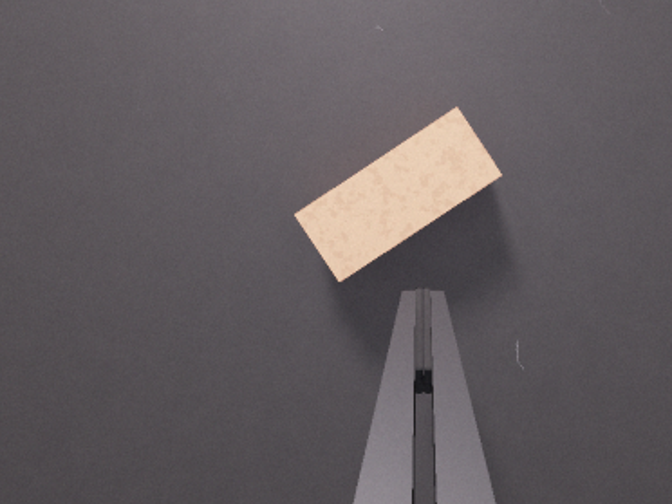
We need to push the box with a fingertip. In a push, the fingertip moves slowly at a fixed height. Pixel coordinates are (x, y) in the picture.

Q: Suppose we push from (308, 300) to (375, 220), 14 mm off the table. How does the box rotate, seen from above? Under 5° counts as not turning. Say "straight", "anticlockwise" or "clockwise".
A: straight
